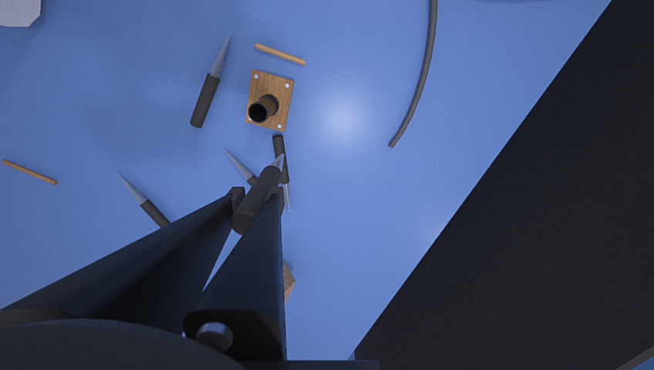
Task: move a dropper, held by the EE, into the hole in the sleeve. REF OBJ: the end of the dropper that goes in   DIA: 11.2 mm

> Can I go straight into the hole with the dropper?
No. Shift the dropper 23.5 mm left and 27.6 mm up in the image. Then slide it straight in.
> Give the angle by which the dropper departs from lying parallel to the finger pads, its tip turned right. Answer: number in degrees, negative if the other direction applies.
0
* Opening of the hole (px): x=258, y=112
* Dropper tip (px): x=282, y=154
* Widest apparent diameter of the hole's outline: 19 px
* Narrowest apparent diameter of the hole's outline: 17 px
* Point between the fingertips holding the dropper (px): x=258, y=196
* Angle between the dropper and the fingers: 0°
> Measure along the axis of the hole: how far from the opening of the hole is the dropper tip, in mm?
Unclear at this size: probably 22 to 46 mm. A closer look would help.
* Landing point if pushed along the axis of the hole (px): x=287, y=143
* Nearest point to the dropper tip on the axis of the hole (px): x=248, y=119
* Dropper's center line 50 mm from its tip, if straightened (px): x=272, y=180
